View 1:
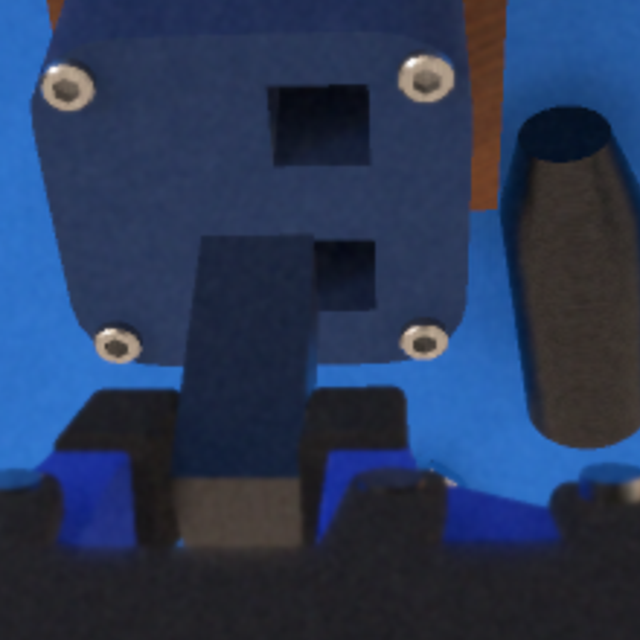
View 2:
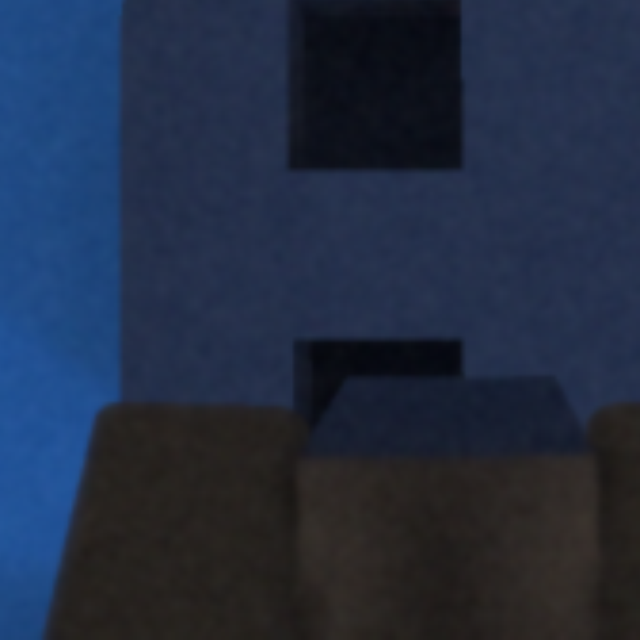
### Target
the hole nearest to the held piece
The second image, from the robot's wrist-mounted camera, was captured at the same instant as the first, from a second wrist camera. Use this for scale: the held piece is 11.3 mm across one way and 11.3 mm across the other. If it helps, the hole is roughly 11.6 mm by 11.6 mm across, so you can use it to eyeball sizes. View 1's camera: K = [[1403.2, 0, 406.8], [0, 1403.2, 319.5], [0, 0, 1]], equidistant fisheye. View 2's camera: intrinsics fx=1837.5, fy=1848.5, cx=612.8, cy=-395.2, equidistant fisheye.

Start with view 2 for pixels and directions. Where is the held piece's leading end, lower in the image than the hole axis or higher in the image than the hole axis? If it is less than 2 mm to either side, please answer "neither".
neither
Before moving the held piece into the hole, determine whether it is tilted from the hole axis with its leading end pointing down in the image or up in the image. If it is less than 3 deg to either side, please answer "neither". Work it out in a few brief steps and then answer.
Leading end at x=453, y=477
30 mm back along its center line: x=450, y=593
If it were straight, that would be at x=450, y=593
The difference has a component of 0.0 px up in the image
At about 24.56 px/mm, that's 0.0 / 24.56 = 0.0 mm
Its rear end leans asin(0.0 / 30) = 0° that way
So: neither
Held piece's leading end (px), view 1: x=261, y=277
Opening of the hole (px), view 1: x=319, y=126
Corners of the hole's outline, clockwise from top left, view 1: x=266, y=86, x=368, y=84, x=370, y=165, x=272, y=166
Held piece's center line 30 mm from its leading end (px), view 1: x=242, y=509
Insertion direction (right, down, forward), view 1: [-0.02, -0.70, 0.72]
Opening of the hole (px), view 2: x=379, y=422
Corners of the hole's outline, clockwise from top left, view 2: x=292, y=339, x=463, y=339, x=467, y=504, x=296, y=504
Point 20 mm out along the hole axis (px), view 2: x=364, y=465
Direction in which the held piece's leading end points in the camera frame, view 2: [-0.08, 0.31, 0.95]
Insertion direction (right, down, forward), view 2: [-0.08, 0.31, 0.95]
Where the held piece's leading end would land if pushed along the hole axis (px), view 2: x=455, y=421
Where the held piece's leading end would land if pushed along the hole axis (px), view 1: x=275, y=127
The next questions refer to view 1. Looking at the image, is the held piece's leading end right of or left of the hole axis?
Left
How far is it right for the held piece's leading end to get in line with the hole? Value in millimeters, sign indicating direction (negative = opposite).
5.1
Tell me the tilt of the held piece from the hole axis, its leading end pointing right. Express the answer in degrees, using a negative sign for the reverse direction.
0
